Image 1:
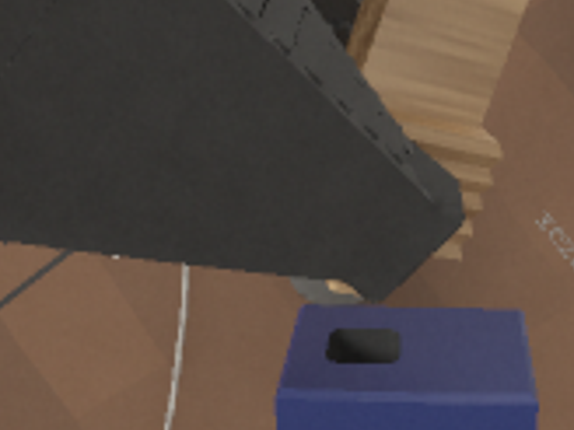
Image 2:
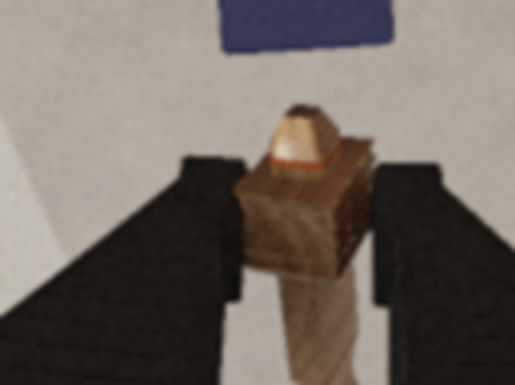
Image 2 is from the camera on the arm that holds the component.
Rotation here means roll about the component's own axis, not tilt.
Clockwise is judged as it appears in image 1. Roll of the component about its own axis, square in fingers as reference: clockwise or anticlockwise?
Anticlockwise
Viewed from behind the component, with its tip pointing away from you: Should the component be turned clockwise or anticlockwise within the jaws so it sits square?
Clockwise
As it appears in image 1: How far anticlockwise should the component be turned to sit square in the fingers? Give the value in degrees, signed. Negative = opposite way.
-20.4
